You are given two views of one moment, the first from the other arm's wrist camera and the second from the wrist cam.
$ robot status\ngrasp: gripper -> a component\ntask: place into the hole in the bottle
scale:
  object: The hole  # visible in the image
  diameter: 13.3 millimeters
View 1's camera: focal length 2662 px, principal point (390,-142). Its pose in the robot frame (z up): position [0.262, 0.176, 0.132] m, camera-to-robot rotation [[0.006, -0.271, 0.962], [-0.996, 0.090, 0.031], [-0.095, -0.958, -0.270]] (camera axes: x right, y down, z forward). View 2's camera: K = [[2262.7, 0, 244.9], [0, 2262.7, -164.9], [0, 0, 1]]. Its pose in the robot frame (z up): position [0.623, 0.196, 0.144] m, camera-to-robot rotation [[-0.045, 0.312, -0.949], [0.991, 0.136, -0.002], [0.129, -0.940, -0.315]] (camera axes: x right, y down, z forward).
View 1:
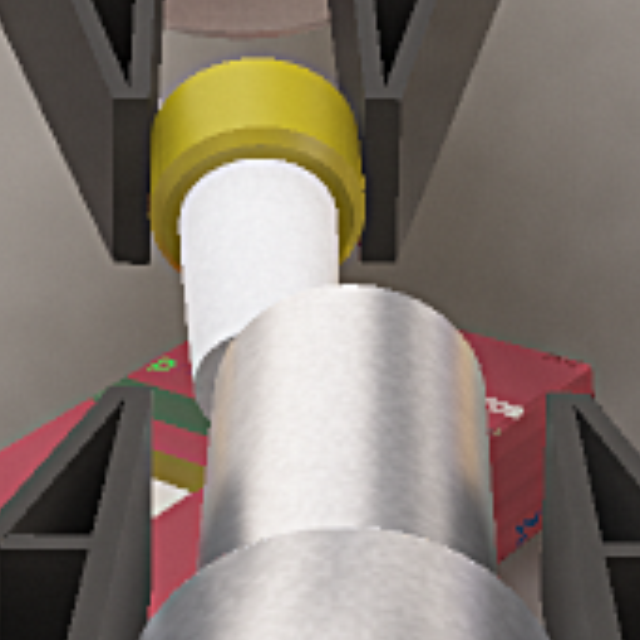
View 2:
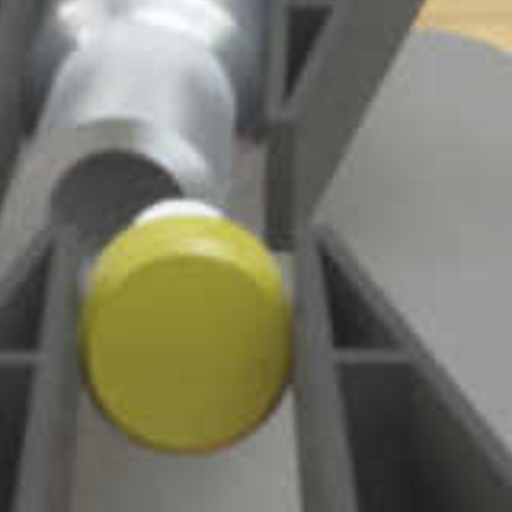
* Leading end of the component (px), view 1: (266,384)
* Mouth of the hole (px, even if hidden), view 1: (349,403)
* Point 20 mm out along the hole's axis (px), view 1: (352,259)
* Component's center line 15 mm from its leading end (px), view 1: (259,252)
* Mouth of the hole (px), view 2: (118,217)
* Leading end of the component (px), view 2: (180,259)
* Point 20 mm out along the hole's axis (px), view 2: (97,306)
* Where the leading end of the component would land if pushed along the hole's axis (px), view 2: (183,237)
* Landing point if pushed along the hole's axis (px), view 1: (263,424)
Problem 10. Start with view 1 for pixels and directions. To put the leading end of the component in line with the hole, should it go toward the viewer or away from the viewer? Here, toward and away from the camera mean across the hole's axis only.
Toward
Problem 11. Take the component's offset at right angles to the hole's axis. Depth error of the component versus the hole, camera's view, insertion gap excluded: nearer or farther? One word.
farther
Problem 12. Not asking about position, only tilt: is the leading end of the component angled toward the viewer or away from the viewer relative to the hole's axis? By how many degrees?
9° away
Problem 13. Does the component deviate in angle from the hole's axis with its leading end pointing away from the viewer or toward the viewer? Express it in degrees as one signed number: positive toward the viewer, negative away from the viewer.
-9
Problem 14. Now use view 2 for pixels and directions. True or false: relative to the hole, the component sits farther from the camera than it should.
True
